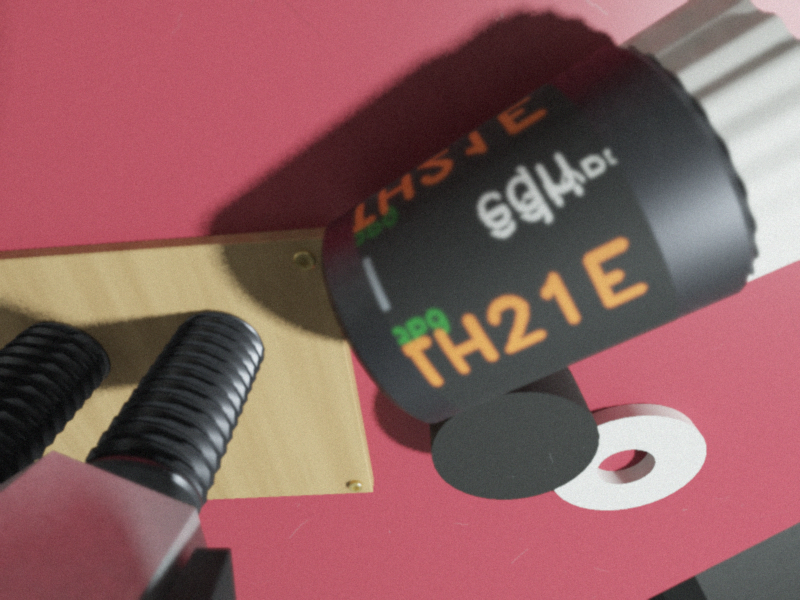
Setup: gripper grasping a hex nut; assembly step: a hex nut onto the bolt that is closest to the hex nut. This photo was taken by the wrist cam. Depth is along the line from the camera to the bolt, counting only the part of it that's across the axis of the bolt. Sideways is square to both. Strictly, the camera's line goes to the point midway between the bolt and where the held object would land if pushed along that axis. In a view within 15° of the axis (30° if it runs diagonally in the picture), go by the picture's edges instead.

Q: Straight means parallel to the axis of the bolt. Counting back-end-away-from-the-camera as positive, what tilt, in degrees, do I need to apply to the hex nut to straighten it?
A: 8 degrees
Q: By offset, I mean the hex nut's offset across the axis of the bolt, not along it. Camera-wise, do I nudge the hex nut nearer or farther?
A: farther
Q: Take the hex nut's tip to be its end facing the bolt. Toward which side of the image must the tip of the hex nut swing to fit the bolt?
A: Left
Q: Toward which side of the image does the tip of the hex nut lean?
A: Right
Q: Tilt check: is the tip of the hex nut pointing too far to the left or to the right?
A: right
